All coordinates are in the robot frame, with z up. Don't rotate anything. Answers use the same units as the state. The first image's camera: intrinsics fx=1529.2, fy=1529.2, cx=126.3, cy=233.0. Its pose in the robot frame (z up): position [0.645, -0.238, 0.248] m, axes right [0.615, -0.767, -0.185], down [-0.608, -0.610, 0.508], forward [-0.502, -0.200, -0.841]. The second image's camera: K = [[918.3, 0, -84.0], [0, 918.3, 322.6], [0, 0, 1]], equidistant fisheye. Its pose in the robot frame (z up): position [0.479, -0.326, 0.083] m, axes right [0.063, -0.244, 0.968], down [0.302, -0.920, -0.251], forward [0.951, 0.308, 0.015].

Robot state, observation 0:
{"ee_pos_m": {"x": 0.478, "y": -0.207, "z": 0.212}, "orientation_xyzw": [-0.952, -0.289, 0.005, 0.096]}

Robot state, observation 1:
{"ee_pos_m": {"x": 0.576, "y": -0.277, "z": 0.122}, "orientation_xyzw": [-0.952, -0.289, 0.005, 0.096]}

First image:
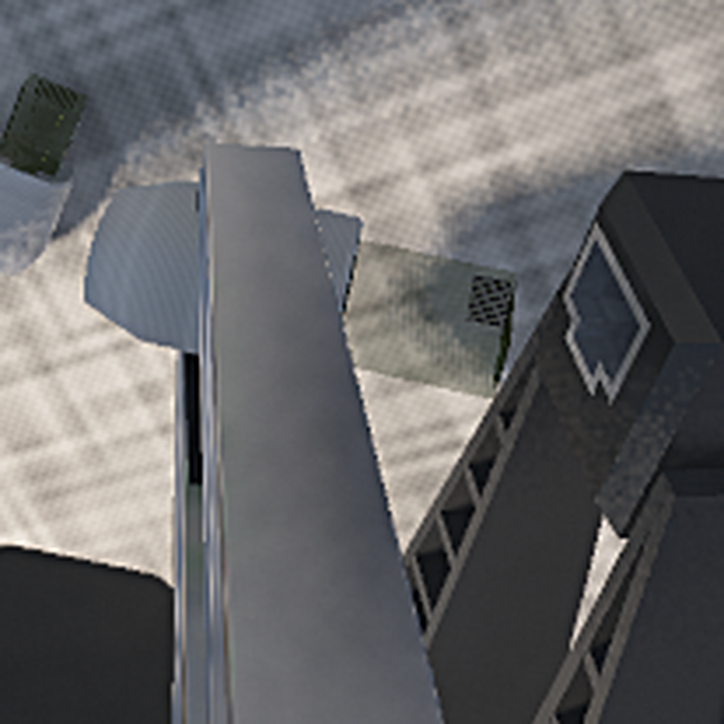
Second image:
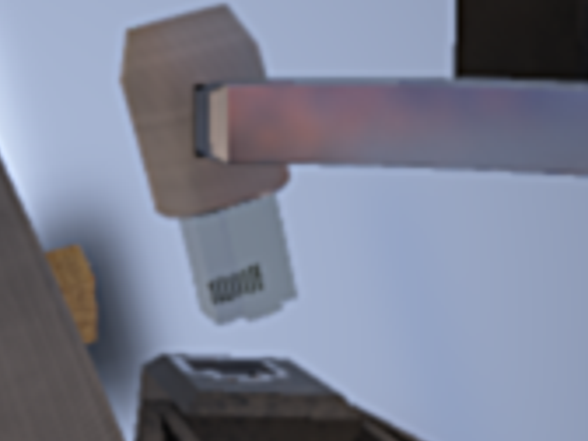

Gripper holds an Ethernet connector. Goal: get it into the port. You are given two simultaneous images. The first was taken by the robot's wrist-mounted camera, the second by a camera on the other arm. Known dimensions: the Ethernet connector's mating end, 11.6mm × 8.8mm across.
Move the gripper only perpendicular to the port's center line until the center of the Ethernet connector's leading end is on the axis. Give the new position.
{"x": 0.579, "y": -0.275, "z": 0.121}
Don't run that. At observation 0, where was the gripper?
{"x": 0.478, "y": -0.207, "z": 0.212}
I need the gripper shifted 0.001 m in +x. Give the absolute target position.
{"x": 0.577, "y": -0.277, "z": 0.122}
